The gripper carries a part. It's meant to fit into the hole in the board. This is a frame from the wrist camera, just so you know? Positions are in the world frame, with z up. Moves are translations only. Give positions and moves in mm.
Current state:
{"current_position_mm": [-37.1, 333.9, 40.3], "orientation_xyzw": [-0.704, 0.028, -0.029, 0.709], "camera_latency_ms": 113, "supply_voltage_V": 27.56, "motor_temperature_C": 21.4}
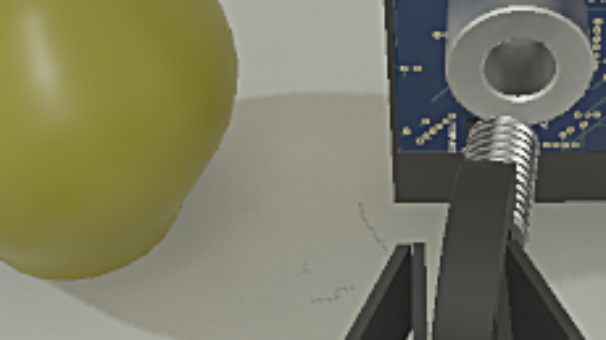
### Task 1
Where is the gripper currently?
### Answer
[-37.1, 333.9, 40.3]
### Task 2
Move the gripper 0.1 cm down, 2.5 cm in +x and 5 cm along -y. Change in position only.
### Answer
[25.0, -50.0, -1.0]
